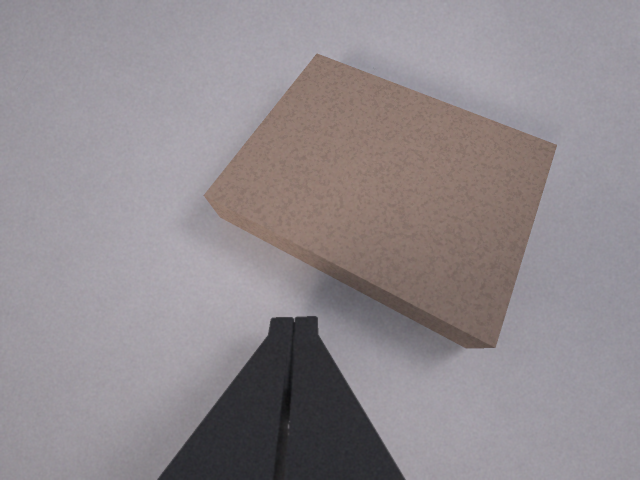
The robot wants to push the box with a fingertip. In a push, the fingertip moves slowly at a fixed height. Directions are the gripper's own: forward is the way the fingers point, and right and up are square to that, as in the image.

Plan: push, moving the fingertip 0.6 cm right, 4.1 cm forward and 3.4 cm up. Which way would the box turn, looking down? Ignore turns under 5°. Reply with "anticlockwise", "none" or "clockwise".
clockwise

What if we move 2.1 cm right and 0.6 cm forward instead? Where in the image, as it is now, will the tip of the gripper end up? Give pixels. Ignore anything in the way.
(346, 318)

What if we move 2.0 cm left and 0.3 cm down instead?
(247, 338)
